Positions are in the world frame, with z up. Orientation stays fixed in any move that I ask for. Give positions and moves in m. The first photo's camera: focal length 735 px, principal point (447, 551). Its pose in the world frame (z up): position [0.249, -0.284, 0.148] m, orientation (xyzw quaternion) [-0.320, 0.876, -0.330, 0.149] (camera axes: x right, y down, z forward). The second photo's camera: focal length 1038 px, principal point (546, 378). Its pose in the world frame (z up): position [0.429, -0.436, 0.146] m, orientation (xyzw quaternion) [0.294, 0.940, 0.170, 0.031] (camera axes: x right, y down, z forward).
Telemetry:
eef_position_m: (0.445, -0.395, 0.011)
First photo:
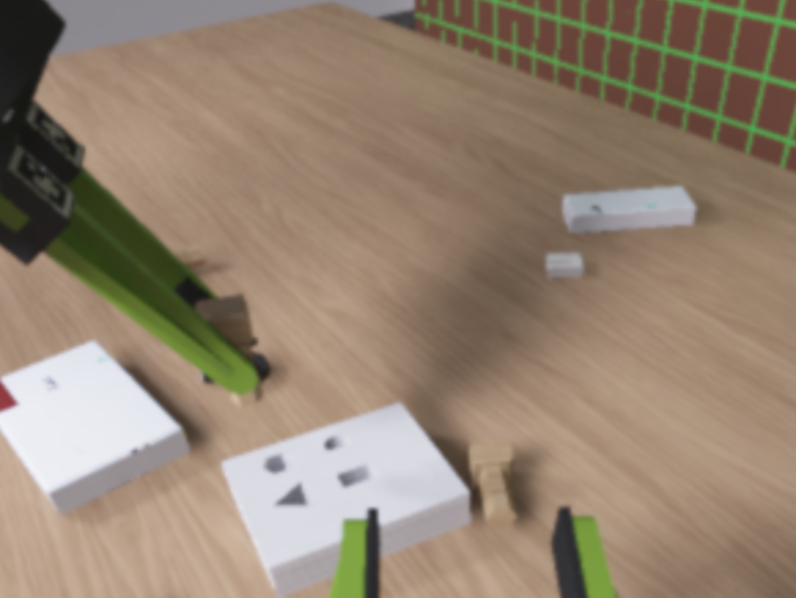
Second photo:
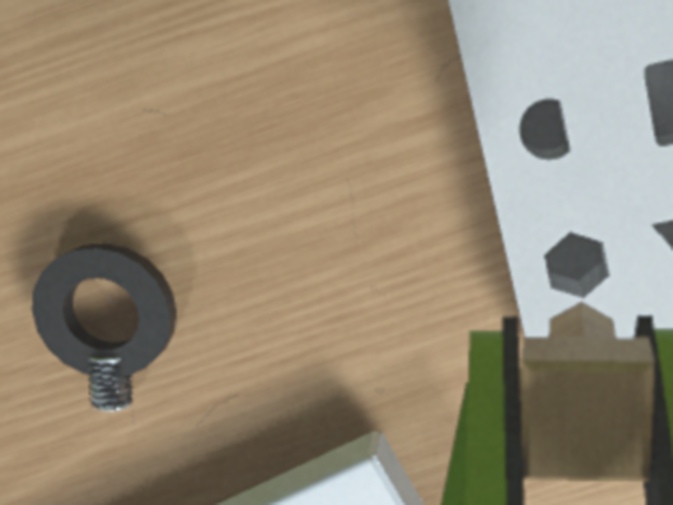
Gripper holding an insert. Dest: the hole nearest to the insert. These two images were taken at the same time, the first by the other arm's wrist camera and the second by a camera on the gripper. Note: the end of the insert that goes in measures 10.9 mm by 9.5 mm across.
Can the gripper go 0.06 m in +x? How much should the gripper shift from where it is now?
(0.060, 0.000, 0.000)
